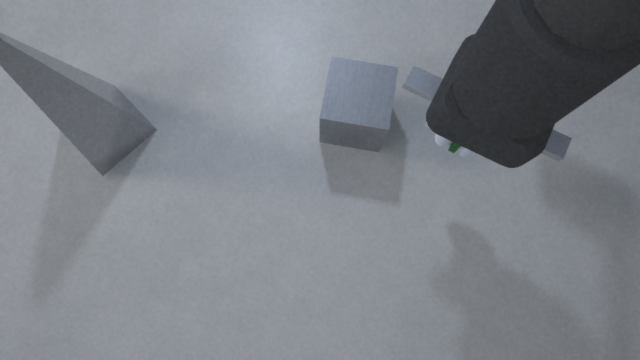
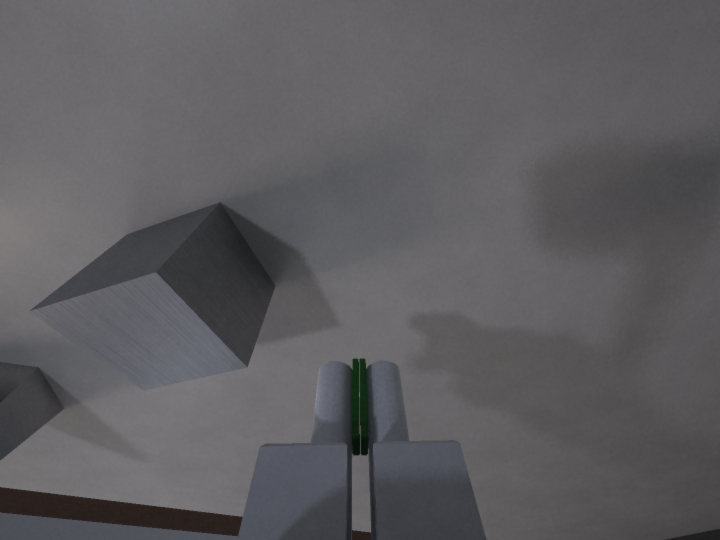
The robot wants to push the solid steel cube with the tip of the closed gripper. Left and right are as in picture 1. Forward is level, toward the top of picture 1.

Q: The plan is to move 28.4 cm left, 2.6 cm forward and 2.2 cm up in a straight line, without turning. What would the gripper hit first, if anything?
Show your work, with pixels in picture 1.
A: Path of the gripper's tip: (454, 144) to (27, 96)
Height above the table: 5.8 cm to 8.0 cm
After 22.1 cm, the body of the gripper hits the steel pyramid at (8, 44).
Answer: The steel pyramid
